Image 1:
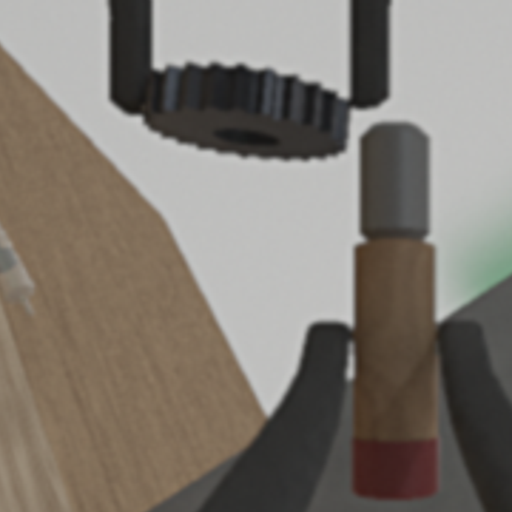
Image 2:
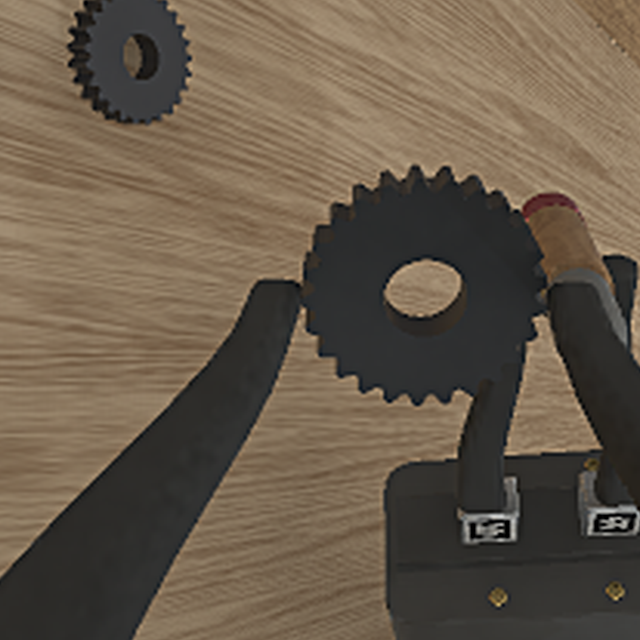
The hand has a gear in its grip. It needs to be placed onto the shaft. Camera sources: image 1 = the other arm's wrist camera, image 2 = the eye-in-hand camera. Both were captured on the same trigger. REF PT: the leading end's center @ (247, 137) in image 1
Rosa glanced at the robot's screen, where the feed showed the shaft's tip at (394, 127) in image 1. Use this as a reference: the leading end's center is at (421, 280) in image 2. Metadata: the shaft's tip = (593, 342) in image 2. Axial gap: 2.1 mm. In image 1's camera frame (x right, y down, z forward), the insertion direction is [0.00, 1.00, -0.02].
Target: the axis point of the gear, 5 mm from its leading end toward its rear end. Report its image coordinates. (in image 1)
(249, 111)
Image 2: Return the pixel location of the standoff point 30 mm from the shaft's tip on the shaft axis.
(628, 437)
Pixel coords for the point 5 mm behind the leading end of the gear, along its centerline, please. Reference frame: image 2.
(424, 292)
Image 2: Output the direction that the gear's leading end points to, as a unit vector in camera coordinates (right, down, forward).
[-0.07, -0.44, 0.90]
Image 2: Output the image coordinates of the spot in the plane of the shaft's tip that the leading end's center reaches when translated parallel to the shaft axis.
(421, 275)
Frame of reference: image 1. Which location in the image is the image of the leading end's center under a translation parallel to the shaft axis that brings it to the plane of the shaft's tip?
(247, 148)
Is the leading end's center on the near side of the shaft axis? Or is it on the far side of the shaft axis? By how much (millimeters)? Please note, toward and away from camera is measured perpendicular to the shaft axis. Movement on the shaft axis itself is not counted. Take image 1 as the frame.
Far side, 17.3 mm
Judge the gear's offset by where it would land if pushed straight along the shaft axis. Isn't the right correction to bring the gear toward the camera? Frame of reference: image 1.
Yes
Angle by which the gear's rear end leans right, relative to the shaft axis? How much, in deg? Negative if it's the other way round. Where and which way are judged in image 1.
5
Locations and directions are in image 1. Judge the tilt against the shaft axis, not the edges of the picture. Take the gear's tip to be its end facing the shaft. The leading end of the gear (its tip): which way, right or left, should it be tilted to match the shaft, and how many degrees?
Right, 5°
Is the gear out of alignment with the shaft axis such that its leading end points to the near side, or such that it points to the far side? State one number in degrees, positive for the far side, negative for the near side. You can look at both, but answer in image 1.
1
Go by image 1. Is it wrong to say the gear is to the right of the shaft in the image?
Yes
